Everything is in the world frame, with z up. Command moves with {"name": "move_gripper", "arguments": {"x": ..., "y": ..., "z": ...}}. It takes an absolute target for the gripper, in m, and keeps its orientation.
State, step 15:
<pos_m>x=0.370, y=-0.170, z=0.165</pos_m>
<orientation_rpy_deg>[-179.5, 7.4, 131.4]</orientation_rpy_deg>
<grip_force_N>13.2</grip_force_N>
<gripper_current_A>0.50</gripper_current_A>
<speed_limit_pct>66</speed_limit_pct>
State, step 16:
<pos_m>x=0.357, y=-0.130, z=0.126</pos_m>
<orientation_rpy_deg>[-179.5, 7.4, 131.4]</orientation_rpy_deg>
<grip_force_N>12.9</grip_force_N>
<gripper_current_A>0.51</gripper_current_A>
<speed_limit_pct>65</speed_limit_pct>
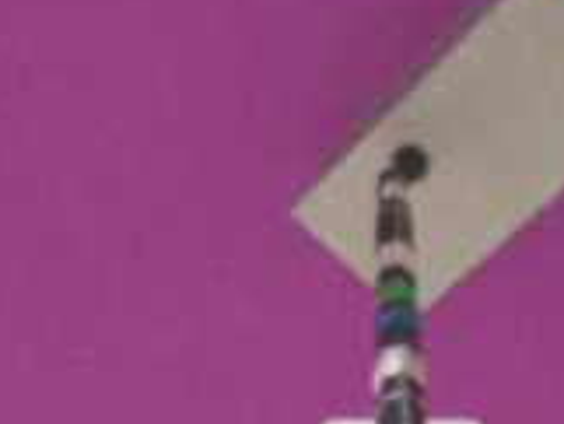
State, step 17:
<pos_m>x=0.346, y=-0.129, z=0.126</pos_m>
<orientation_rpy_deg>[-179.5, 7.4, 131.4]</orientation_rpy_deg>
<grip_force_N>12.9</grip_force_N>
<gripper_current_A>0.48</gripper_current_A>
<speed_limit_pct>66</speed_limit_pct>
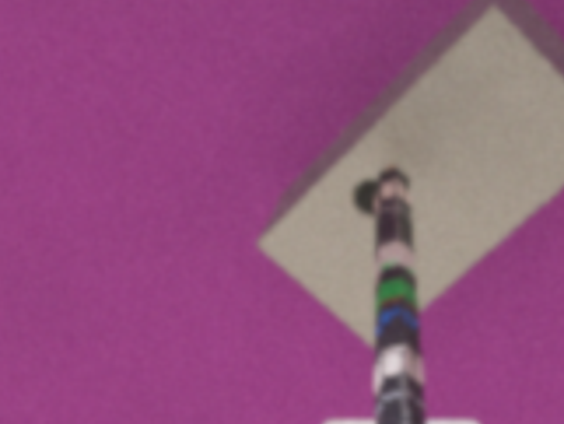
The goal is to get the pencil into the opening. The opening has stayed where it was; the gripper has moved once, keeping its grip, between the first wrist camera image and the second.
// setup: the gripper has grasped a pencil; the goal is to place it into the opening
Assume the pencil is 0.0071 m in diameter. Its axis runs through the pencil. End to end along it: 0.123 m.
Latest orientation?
[-179.5, 7.4, 131.4]
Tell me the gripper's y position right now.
-0.129 m
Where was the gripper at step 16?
x=0.357, y=-0.130, z=0.126
